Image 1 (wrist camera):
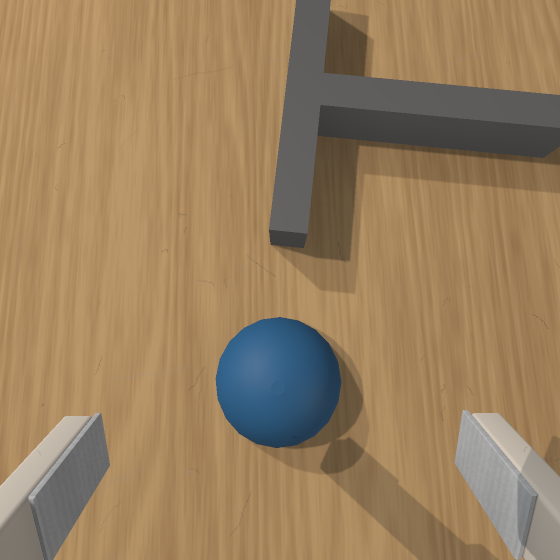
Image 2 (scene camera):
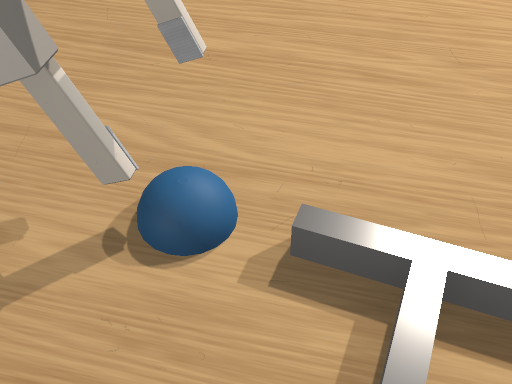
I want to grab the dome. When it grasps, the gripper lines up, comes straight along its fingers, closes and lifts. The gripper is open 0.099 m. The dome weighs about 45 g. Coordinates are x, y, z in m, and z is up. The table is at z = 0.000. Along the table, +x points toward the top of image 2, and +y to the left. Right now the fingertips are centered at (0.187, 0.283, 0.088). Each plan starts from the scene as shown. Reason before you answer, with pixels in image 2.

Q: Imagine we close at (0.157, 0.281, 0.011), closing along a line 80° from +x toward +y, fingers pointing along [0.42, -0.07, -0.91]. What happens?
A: Open fingertips: (96, 230) and (254, 252)
Their height above the table: 0.011 m
Way in: clear.
The fingers overlap it by 0.007 m from their tips.
They meet a corner or a slope.
That's too steep for friction to hold.
Answer: It slips out as the fingers close.

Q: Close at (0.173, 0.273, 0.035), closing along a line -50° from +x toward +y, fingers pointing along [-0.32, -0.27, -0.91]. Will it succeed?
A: Open fingertips: (113, 236) and (250, 158)
Their height above the table: 0.035 m
Way in: clear.
The fingers overlap it by 0.001 m from their tips.
They meet a corner or a slope.
That's too steep for friction to hold.
Answer: No.
